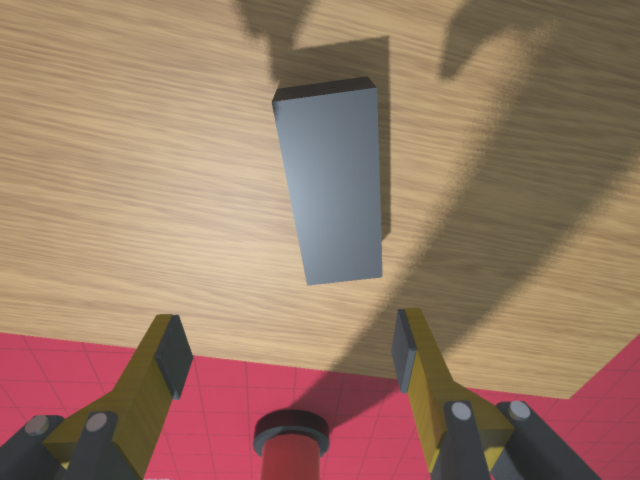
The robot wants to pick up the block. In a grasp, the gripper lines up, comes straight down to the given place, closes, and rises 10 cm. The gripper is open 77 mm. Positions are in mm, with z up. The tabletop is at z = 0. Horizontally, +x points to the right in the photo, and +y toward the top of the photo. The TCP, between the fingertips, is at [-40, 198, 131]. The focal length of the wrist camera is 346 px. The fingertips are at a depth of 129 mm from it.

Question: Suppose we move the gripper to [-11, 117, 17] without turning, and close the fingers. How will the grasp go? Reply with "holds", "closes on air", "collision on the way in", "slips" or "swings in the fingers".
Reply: closes on air

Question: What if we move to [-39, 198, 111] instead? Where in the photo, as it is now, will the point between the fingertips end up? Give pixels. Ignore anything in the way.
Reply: [294, 295]

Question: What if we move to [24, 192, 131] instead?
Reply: [458, 342]

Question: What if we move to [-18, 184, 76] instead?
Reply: [337, 271]

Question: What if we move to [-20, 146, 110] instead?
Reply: [337, 370]

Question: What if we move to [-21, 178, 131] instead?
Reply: [338, 366]

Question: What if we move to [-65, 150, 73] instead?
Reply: [256, 313]

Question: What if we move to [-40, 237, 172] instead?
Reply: [273, 364]

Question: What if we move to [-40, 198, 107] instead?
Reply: [293, 289]
